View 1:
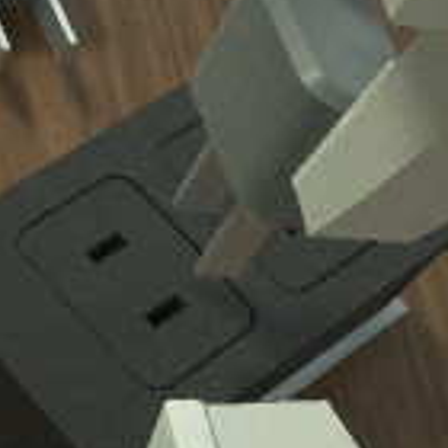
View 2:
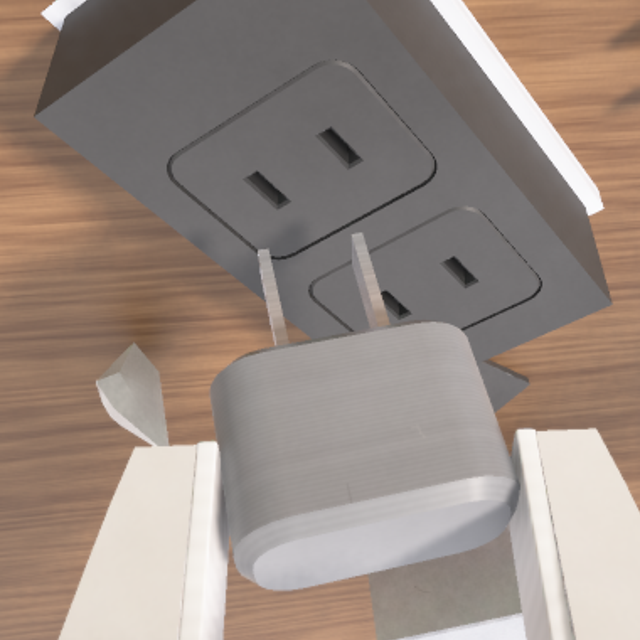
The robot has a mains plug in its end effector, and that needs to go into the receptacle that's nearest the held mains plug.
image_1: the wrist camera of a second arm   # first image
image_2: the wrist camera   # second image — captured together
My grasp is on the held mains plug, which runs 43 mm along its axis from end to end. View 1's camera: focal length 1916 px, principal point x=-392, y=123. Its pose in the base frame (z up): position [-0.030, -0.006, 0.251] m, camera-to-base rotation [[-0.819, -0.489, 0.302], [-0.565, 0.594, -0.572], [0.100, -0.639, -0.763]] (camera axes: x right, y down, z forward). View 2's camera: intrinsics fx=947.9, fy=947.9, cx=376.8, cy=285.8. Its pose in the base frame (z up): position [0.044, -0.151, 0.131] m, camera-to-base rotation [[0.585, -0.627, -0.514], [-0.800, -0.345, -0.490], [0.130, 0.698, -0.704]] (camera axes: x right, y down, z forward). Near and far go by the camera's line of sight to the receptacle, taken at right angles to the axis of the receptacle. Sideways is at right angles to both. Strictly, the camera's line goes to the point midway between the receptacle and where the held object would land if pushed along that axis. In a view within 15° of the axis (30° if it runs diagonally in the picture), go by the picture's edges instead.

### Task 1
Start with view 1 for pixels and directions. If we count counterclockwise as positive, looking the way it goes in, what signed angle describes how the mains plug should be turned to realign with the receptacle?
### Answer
35°

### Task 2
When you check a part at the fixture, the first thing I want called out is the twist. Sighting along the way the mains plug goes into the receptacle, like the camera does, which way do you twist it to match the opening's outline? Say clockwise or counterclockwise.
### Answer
counterclockwise

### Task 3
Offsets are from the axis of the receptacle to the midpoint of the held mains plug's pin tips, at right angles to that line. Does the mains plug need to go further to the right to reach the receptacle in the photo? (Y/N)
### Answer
N

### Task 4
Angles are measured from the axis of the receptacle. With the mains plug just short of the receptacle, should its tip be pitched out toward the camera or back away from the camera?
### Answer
Back away from the camera

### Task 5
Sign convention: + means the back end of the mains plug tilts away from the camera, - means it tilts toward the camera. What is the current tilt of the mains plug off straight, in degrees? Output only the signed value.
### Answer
+10

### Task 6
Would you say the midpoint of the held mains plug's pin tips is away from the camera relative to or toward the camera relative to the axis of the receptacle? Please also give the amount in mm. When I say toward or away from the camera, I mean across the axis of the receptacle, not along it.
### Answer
Away, 4.6 mm

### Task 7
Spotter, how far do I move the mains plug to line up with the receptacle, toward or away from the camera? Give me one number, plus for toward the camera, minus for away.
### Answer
+4.6 mm
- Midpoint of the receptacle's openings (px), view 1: x=136, y=279
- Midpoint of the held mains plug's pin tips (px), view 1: x=202, y=241
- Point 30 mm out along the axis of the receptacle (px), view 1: x=220, y=168
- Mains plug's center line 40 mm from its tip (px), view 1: x=330, y=39
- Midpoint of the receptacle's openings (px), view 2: x=302, y=169
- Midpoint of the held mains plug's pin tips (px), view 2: x=310, y=254
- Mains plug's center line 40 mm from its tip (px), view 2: x=378, y=523
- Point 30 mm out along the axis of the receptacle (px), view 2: x=301, y=339
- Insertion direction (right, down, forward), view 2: [-0.05, -0.74, 0.67]
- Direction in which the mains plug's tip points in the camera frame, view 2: [-0.23, -0.76, 0.61]
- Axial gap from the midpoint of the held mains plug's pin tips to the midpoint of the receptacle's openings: 10.3 mm
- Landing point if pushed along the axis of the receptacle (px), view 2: x=311, y=202
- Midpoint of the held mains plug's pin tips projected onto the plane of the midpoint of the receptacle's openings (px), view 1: x=174, y=277

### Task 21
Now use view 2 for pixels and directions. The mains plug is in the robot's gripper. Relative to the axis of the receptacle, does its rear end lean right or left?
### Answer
Right
